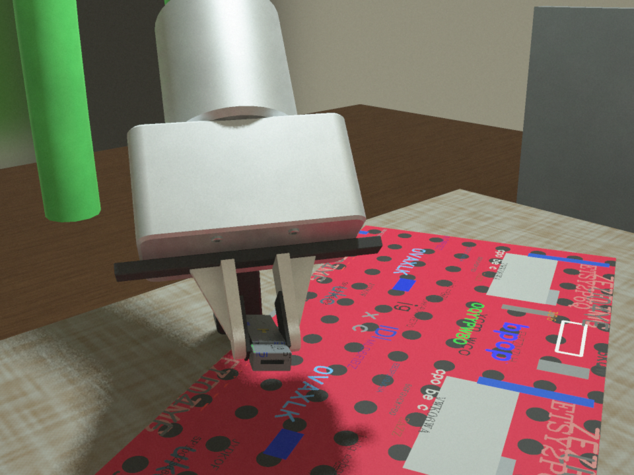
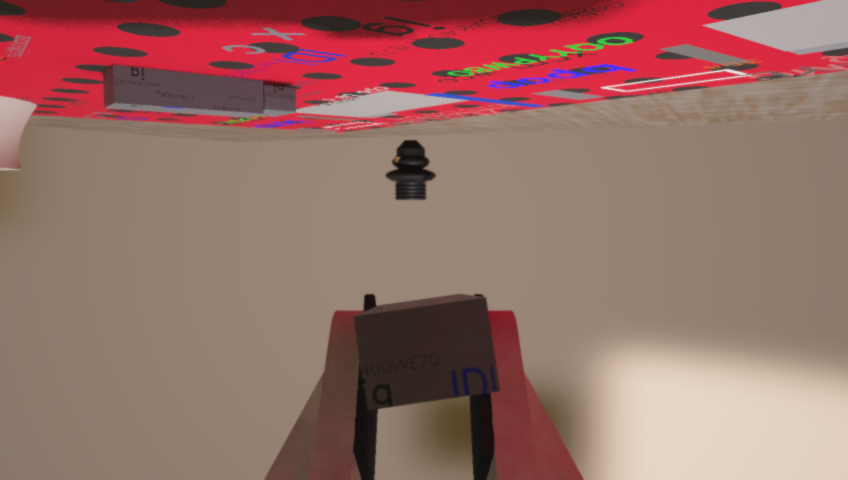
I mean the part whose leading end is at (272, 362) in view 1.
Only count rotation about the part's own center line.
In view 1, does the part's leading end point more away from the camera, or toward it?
Toward
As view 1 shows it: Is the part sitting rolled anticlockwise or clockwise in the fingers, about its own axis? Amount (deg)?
Clockwise, 8°
